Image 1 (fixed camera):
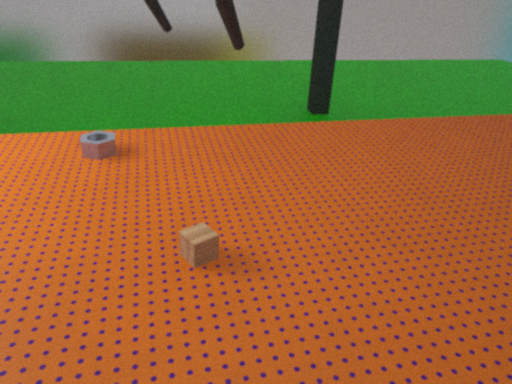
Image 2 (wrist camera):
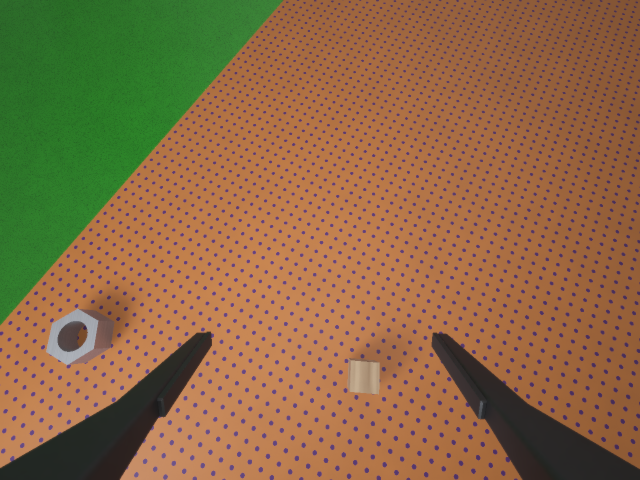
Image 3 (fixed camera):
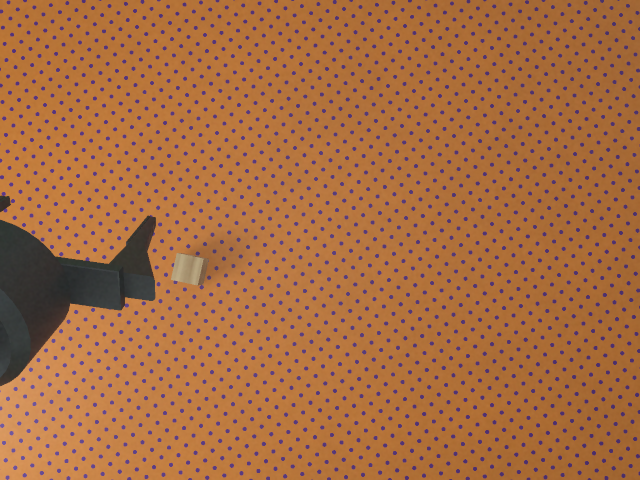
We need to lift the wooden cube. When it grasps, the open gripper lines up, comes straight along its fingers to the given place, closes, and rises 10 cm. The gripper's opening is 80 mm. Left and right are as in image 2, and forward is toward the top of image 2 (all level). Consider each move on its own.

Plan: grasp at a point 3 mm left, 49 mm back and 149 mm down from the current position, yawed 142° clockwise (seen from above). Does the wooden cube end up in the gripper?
No.

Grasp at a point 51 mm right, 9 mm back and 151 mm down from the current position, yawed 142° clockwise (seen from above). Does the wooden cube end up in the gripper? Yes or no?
No

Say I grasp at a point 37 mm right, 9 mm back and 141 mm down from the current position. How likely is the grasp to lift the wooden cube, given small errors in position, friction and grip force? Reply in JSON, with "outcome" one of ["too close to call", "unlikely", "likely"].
{"outcome": "unlikely"}
